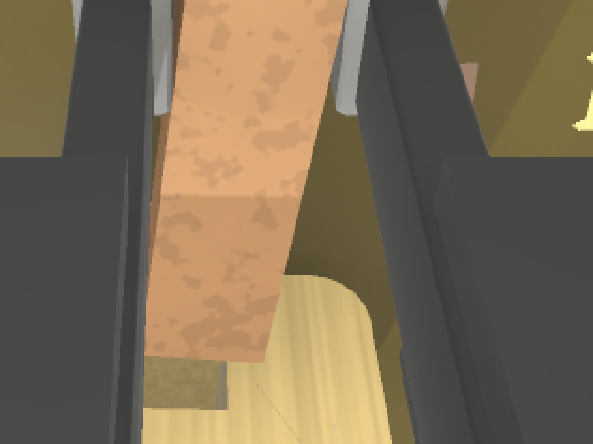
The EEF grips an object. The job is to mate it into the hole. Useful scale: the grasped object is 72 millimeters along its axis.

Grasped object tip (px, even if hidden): (199, 315)
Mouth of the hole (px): (166, 354)
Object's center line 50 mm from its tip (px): (252, 8)
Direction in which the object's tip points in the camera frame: [-0.11, 0.83, 0.55]
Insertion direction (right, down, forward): [-0.03, 0.80, 0.60]
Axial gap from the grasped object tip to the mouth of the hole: 9 mm
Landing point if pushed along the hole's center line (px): (197, 354)
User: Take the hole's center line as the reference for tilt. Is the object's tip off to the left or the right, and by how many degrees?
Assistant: The left, 4°
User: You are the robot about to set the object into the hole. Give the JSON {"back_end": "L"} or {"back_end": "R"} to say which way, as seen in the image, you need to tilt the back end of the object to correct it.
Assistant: {"back_end": "L"}
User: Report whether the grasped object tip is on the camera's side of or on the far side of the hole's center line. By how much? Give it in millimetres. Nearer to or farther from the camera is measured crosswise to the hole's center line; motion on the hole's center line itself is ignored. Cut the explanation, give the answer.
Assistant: 0 mm
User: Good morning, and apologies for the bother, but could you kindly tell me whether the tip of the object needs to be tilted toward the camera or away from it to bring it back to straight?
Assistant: Away
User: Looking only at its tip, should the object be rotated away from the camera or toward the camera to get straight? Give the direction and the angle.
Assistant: Away from the camera, 3°
